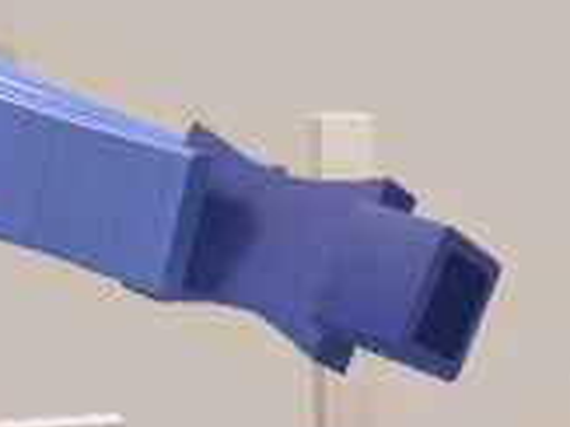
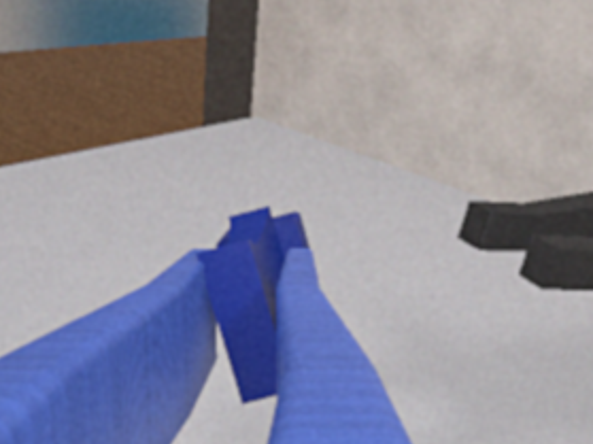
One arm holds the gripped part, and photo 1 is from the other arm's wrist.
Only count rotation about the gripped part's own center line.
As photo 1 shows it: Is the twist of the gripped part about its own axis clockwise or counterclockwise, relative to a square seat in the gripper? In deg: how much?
15 degrees clockwise
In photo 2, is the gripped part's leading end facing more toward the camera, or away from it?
Away
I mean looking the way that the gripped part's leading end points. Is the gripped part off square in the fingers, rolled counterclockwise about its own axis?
Yes
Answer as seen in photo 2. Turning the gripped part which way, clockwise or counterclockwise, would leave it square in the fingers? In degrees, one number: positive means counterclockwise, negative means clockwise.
-15
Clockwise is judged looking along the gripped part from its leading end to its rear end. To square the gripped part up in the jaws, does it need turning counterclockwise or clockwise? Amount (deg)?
15 degrees counterclockwise
